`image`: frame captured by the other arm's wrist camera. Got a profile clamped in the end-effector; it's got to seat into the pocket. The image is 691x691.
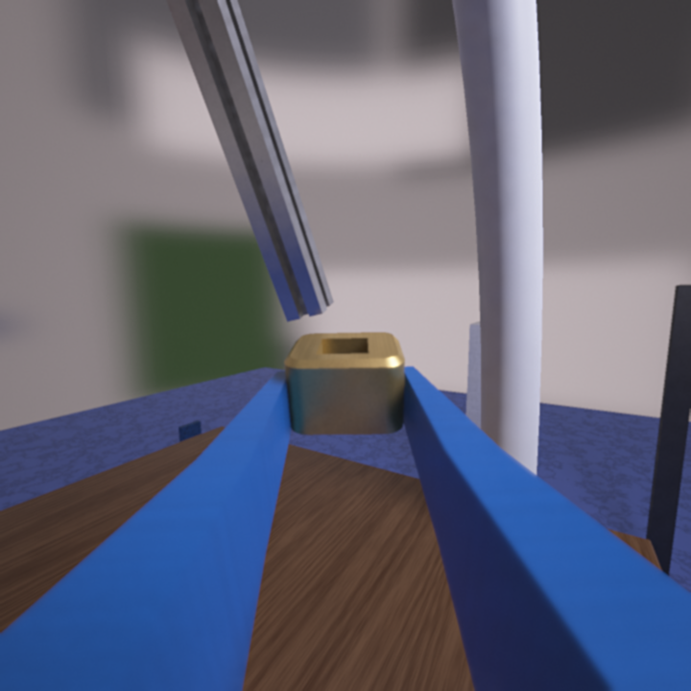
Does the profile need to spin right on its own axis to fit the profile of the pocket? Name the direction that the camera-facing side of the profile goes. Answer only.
Yes
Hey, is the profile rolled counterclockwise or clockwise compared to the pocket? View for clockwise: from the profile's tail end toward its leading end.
Clockwise
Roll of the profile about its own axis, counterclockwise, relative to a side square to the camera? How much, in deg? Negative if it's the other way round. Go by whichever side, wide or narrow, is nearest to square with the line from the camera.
-25
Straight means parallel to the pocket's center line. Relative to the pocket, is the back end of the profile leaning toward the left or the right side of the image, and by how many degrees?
Toward the left side, 15 degrees
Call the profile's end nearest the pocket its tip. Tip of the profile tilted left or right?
Right
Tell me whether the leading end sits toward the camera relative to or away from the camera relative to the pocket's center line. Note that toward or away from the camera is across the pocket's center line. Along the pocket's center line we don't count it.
Away
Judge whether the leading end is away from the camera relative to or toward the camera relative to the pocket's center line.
Away
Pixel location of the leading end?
(311, 311)
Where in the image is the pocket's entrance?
(343, 345)
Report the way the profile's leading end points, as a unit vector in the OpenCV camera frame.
[0.29, 0.90, 0.34]
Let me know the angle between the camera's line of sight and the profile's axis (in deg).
78 deg
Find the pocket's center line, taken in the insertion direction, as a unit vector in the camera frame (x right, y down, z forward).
[0.03, 0.95, 0.32]
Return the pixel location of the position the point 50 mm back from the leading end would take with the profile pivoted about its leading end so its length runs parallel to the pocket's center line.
(301, 170)
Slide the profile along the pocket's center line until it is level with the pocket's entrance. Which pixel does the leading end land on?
(312, 324)
